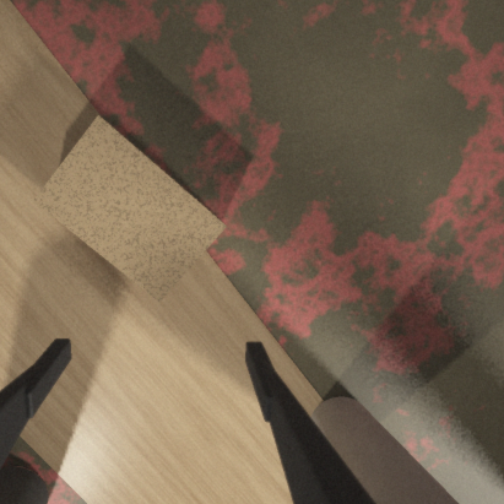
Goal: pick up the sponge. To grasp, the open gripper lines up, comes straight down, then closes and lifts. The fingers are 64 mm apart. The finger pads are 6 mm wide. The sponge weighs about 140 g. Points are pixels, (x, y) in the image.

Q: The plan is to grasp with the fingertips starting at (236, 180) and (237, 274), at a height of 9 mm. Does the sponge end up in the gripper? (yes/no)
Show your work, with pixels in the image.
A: Way in: clear.
Between the pads: nothing. They close 6 mm to the side of it.
Answer: no
